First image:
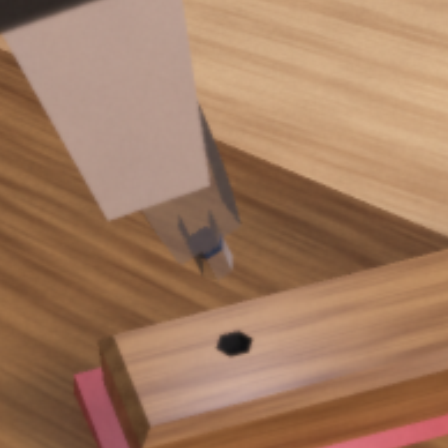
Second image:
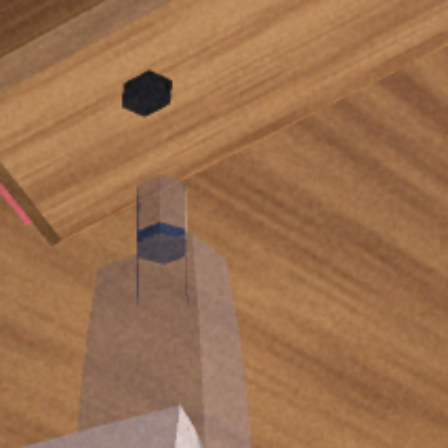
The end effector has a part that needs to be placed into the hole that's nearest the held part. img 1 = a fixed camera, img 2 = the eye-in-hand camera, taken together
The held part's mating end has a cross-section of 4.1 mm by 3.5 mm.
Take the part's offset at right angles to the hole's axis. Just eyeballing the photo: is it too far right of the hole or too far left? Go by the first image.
It's too far left.
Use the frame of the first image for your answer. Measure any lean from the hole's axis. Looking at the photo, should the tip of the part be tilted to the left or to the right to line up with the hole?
To the left.
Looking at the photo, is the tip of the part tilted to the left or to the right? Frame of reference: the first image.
To the right.
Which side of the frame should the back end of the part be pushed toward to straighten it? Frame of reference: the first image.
Right
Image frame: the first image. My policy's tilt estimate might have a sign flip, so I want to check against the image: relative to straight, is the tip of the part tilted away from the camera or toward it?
The tip is tilted away from the camera.
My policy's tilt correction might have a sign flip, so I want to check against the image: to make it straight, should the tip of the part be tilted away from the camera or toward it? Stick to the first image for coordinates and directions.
The tip should be tilted toward the camera.
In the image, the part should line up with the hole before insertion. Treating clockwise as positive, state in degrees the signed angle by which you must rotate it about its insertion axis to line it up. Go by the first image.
+11°
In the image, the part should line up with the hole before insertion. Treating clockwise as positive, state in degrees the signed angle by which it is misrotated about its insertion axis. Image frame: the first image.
-11°
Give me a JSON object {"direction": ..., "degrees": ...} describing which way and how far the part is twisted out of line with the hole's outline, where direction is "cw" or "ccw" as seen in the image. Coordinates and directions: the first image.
{"direction": "ccw", "degrees": 11}
